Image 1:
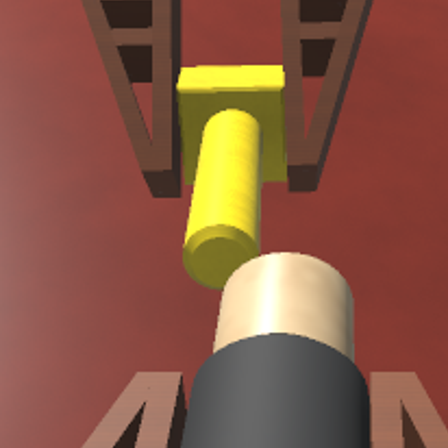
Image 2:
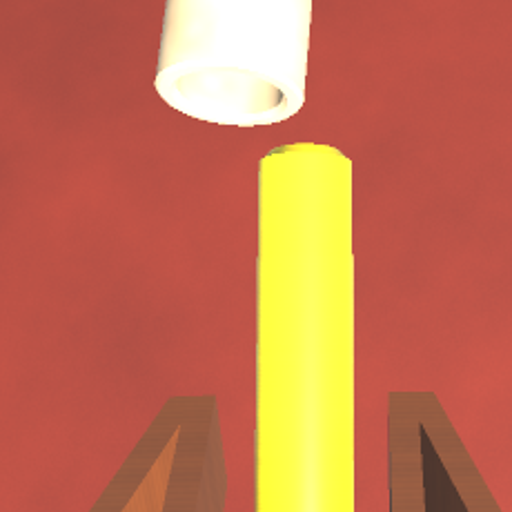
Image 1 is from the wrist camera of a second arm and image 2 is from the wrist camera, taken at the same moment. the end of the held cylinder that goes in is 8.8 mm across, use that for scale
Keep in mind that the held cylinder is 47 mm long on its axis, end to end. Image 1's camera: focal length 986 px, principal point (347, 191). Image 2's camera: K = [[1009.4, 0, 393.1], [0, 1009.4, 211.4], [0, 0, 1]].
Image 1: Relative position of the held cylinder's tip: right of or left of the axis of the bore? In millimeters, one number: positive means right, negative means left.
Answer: -8
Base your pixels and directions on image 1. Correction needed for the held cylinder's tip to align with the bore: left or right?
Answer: Right
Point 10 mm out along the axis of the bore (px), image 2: (218, 192)
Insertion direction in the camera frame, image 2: [0.05, -0.95, 0.32]
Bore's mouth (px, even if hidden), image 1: (288, 302)
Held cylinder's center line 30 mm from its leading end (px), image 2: (304, 476)
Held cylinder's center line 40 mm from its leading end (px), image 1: (234, 127)
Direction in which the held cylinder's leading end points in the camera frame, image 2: [-0.01, -0.98, 0.19]
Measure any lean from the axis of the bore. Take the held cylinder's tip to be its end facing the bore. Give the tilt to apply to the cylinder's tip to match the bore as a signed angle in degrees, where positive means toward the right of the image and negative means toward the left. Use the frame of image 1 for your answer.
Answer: -2°
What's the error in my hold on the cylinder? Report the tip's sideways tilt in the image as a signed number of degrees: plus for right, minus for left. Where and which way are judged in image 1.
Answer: 2°
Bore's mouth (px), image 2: (229, 97)
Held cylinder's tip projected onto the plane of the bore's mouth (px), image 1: (214, 295)
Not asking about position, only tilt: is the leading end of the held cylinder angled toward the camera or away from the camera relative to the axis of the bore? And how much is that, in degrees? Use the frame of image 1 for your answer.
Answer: Toward, 8°
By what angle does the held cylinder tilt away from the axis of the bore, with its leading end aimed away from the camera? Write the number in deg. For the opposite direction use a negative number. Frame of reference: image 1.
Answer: -8
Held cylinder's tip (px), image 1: (220, 262)
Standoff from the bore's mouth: 6 mm
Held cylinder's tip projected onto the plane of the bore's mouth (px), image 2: (310, 97)
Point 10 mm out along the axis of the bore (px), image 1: (292, 247)
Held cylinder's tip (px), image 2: (305, 152)
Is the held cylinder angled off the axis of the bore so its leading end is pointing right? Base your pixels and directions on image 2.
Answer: No
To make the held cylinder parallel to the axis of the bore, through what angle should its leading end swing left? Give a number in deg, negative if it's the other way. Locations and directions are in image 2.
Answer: -5
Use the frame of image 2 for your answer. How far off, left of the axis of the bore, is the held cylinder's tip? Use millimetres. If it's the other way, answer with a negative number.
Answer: -8
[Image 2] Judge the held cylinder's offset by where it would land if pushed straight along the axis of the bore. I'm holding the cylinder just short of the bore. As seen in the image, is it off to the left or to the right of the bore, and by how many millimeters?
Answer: To the right, 8 mm
